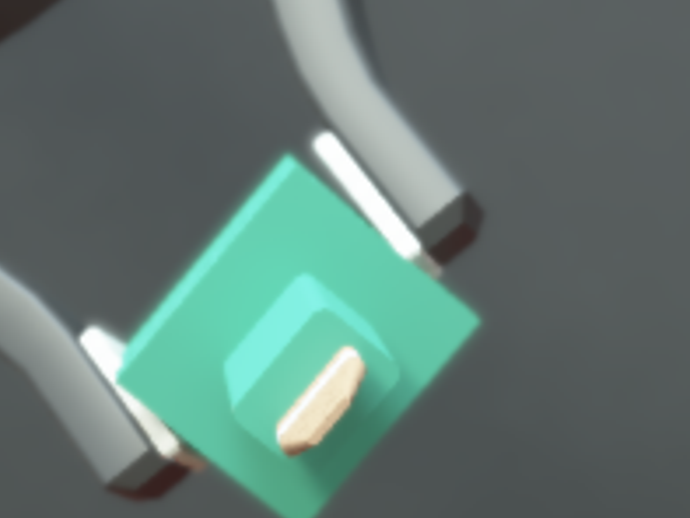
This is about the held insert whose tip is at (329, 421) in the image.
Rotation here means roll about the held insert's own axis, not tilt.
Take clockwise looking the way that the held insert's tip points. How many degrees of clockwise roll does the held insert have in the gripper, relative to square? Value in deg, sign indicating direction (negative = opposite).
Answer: 10
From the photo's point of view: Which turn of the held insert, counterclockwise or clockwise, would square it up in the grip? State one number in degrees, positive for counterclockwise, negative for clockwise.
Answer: -10
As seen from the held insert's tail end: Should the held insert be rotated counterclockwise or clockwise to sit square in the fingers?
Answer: Counterclockwise
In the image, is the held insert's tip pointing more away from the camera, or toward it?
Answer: Toward
